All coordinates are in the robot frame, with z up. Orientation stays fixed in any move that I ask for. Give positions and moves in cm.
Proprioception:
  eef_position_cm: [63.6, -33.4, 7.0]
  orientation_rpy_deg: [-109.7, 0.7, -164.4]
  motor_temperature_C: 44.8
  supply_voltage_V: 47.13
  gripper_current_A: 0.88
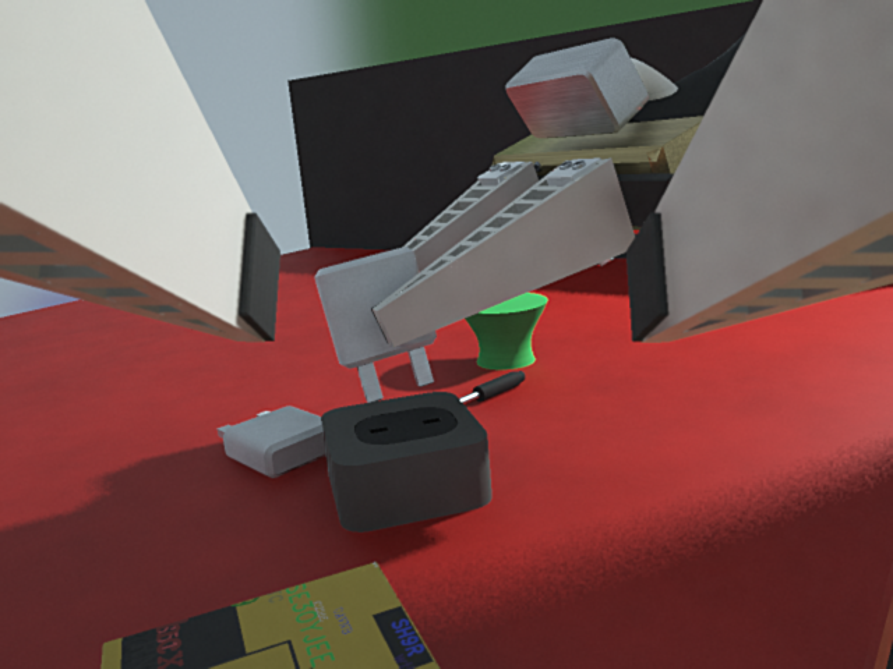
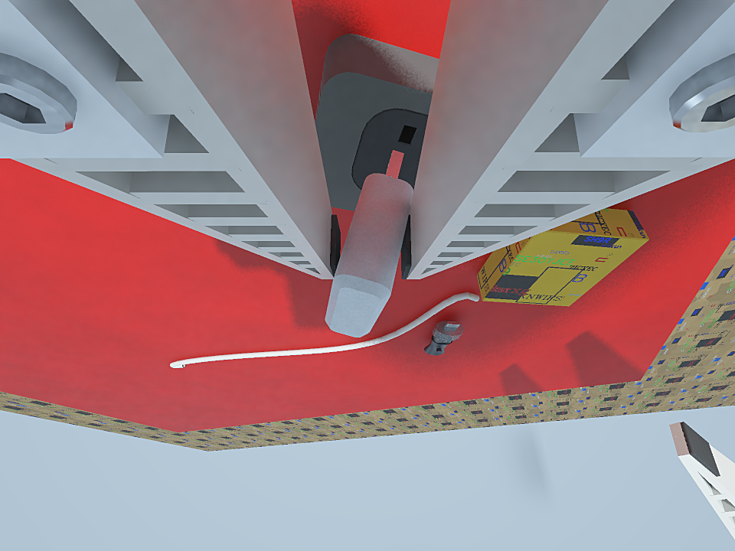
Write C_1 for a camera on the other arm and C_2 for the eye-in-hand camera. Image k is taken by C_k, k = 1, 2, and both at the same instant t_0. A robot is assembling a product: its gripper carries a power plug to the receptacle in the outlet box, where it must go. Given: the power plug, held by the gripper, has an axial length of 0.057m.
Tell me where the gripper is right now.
[63.6, -33.4, 7.0]
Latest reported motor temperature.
44.8 C
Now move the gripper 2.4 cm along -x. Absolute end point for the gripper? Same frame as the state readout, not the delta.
[61.2, -33.4, 7.0]
